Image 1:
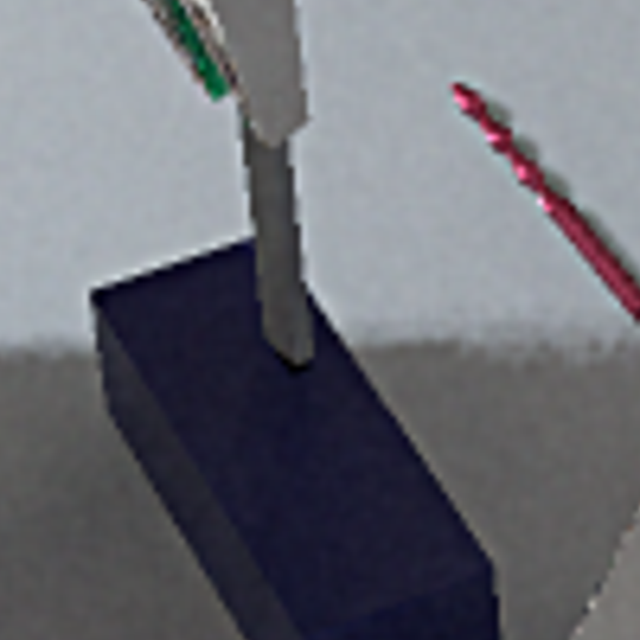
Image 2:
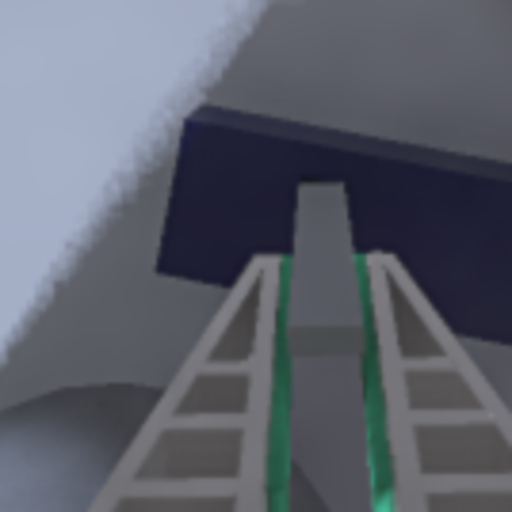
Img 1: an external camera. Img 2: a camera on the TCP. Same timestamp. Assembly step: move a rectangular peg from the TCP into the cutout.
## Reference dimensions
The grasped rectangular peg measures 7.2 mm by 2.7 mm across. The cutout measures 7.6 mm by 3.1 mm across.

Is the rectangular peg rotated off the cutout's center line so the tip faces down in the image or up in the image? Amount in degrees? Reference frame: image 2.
0°
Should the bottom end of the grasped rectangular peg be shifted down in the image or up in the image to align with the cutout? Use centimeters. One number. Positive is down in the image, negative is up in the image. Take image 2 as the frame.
0.00
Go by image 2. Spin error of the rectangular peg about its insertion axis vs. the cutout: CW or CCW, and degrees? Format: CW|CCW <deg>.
CCW 12
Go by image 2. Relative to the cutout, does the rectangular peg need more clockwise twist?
Yes.
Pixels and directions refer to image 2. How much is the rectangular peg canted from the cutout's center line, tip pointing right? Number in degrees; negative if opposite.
-1
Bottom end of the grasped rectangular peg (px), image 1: [289, 346]
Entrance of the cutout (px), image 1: [290, 355]
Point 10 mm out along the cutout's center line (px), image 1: [283, 298]
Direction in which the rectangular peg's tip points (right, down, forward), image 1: [-0.02, 0.75, 0.66]
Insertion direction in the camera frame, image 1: [-0.01, 0.76, 0.65]
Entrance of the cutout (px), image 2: [322, 190]
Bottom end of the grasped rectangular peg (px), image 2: [321, 191]
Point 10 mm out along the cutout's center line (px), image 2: [321, 203]
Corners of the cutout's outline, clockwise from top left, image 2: [301, 176], [346, 185], [343, 204], [298, 195]
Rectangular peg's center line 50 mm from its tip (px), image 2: [324, 287]
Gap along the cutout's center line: 0.14 cm
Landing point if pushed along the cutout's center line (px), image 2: [321, 190]
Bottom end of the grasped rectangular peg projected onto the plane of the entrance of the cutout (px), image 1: [290, 354]
